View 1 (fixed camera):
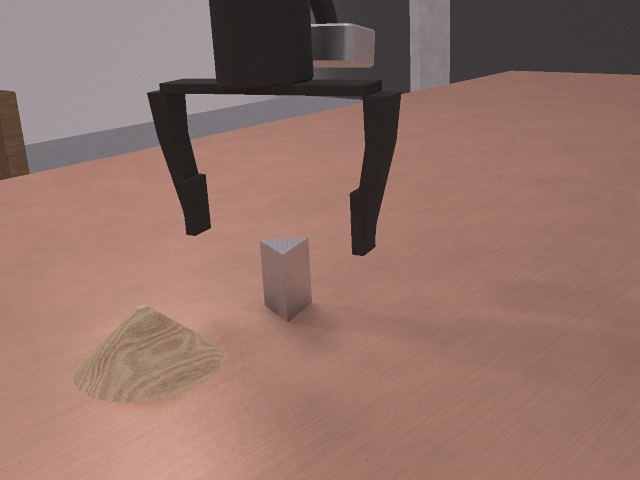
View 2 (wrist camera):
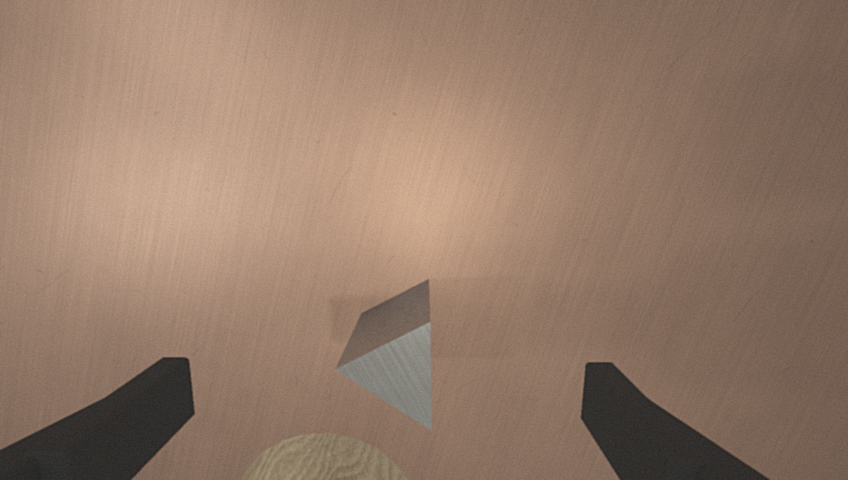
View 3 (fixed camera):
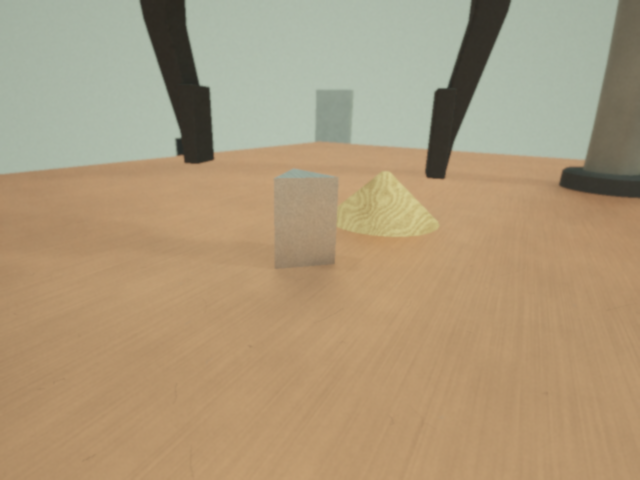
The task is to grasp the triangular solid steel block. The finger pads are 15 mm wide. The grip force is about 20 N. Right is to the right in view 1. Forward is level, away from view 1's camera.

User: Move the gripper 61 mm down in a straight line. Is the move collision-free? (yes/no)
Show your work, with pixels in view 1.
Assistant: Path of the gripper's tip: [276, 240] to [283, 331]
Height above the table: 46 mm to -14 mm
After 47 mm, a finger hits the table at [366, 331].
Answer: no
